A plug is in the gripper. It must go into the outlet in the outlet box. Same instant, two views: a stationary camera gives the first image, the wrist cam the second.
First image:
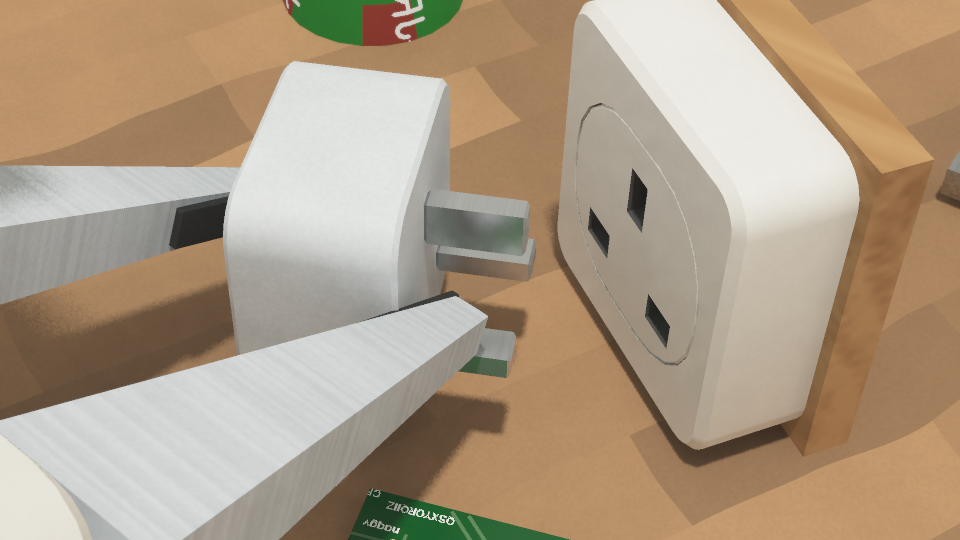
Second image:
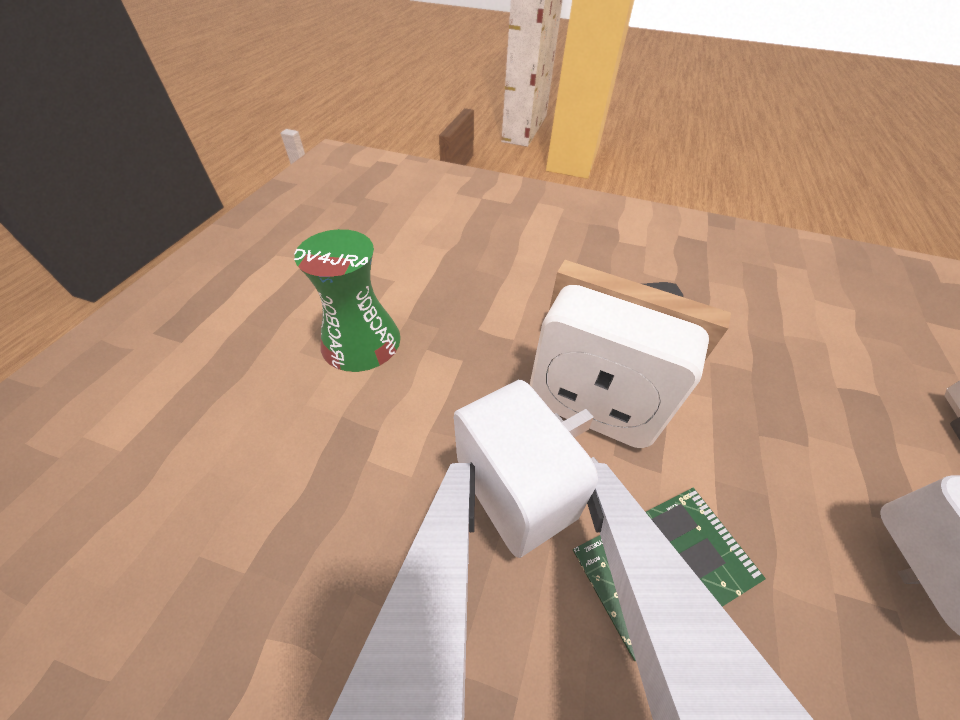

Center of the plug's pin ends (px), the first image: (525, 264)
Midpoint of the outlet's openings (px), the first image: (632, 234)
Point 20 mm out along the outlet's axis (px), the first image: (518, 266)
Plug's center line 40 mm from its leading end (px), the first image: (280, 231)
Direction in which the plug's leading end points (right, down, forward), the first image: [0.99, 0.13, -0.11]
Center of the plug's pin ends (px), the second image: (584, 429)
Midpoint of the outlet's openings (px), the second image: (599, 391)
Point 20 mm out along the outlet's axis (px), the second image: (583, 432)
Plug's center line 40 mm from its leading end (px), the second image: (490, 484)
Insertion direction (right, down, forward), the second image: [0.45, -0.69, 0.57]
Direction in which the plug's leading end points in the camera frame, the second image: [0.86, -0.39, 0.33]
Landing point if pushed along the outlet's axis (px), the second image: (599, 391)
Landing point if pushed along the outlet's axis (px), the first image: (632, 234)
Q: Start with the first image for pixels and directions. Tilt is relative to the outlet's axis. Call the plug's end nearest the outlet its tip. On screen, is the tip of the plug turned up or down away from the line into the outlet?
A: down
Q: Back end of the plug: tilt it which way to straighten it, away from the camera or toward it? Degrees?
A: Toward the camera, 23°
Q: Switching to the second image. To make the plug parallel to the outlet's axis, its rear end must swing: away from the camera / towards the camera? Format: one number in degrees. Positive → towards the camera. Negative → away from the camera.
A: 0
